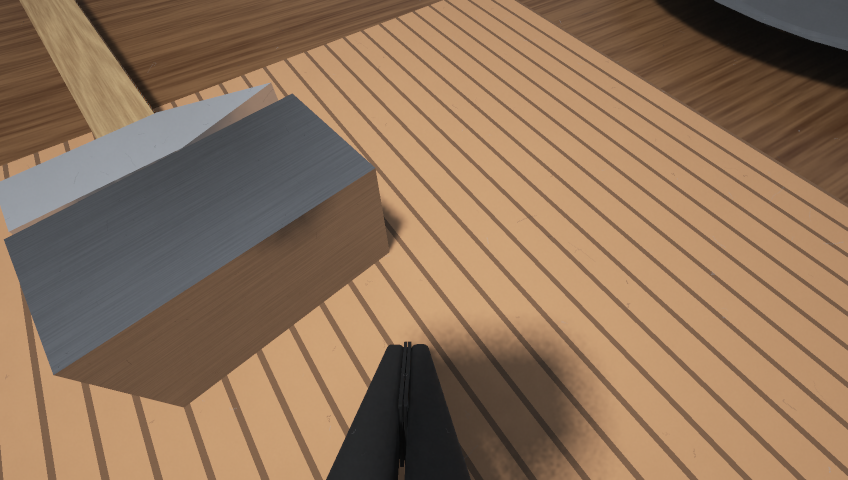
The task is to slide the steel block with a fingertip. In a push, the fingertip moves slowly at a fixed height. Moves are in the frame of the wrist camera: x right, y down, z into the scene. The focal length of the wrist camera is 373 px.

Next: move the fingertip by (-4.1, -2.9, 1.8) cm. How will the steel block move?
It slides, and turns counterclockwise by about 15° (seen from above).

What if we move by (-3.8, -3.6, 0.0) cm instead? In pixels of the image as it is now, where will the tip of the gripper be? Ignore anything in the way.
(285, 250)

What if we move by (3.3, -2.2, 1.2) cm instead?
(506, 290)
